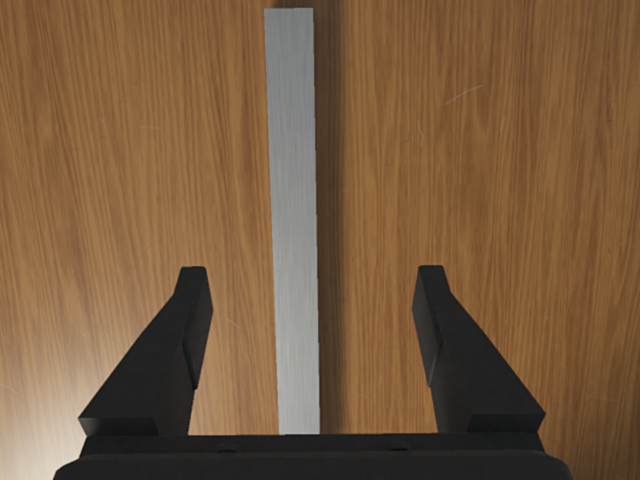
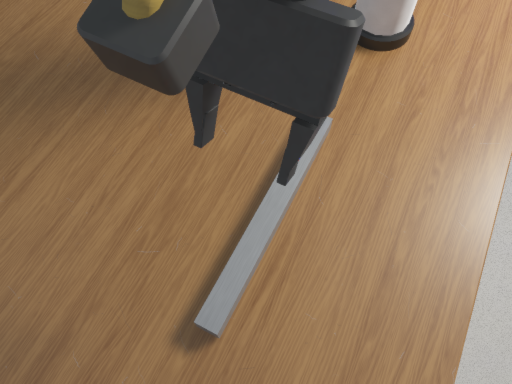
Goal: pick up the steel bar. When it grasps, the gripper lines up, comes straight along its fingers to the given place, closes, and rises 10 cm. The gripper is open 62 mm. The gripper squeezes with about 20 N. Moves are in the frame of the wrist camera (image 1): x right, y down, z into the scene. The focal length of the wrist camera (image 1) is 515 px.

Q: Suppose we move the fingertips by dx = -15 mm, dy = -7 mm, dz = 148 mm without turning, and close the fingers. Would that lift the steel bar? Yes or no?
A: Yes

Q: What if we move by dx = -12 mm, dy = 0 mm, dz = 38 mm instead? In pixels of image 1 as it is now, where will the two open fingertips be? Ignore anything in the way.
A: [201, 279] and [365, 278]

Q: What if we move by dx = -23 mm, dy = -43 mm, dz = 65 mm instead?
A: [189, 173] and [333, 173]

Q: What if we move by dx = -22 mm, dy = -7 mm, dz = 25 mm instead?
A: [163, 261] and [339, 260]
